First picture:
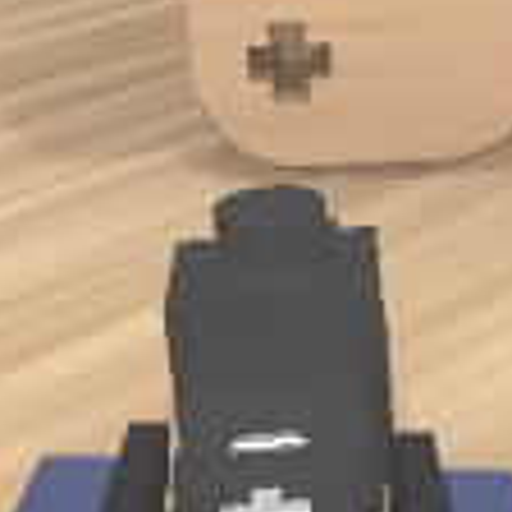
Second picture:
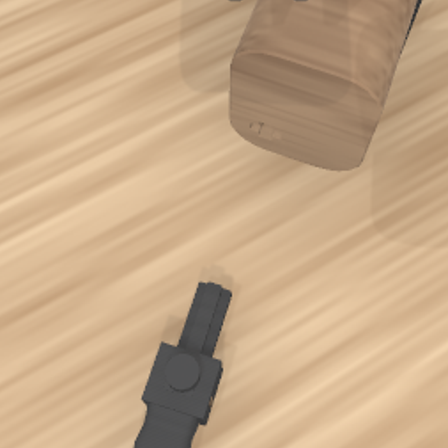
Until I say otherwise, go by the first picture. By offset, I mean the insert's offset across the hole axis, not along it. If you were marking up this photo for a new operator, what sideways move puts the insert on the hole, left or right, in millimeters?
Left, 3 mm

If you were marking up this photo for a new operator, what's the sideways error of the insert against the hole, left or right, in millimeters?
Right, 3 mm

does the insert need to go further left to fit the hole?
yes

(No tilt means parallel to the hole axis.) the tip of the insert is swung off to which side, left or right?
left

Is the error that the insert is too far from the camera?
Yes
